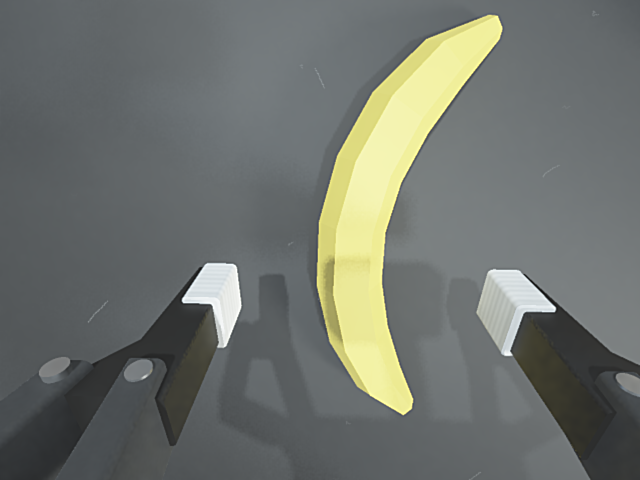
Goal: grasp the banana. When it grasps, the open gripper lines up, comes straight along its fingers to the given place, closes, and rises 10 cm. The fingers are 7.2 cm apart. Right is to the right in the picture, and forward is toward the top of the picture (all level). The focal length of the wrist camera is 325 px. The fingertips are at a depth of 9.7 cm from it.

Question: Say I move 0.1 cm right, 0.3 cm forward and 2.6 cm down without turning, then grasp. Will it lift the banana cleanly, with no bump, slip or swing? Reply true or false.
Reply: false
